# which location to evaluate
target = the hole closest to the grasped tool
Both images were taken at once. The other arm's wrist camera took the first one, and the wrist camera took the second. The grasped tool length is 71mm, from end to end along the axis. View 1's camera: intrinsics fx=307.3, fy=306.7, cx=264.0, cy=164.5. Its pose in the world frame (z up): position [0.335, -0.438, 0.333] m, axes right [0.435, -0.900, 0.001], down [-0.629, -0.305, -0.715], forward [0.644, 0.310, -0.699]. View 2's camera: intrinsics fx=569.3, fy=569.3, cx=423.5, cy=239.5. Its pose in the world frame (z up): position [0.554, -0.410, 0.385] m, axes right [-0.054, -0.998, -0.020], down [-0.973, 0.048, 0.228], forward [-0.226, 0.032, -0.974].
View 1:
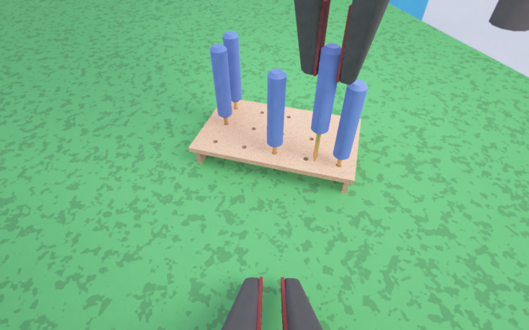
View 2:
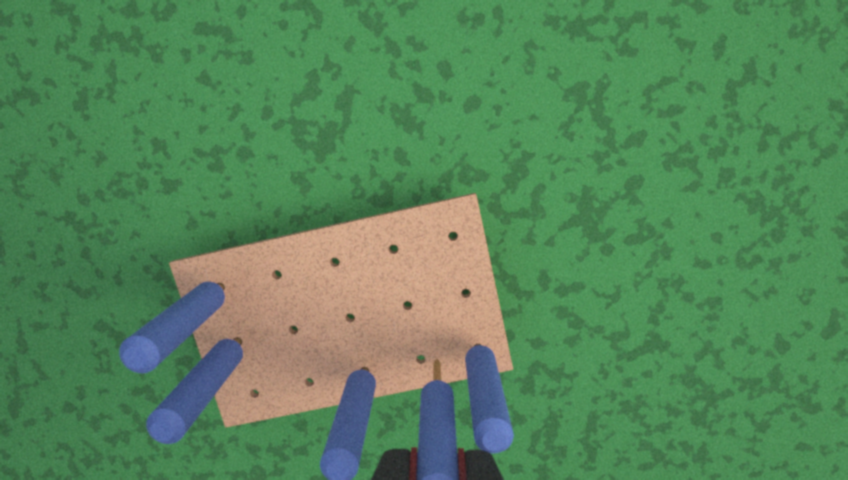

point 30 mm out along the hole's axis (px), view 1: [311, 118]

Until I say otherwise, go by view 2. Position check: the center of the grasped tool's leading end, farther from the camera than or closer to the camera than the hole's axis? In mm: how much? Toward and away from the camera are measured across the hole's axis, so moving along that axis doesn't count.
0 mm

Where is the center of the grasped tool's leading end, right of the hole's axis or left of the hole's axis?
right
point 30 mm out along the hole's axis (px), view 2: [418, 404]
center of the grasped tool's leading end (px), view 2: [437, 358]
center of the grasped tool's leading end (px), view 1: [314, 161]
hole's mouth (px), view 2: [421, 359]
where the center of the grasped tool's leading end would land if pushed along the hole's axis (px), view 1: [314, 161]
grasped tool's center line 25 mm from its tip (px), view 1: [319, 128]
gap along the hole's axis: 0 mm
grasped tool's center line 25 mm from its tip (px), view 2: [437, 394]
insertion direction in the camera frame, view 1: [0.00, 0.72, 0.70]

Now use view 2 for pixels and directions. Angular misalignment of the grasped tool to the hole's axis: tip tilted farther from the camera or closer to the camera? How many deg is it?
0°

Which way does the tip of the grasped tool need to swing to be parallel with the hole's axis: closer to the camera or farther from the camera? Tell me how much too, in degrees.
0°
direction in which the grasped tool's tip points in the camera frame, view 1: [0.00, 0.72, 0.70]
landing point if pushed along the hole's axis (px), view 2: [437, 358]
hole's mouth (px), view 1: [305, 158]

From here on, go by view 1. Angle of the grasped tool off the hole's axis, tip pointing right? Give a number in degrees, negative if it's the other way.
0
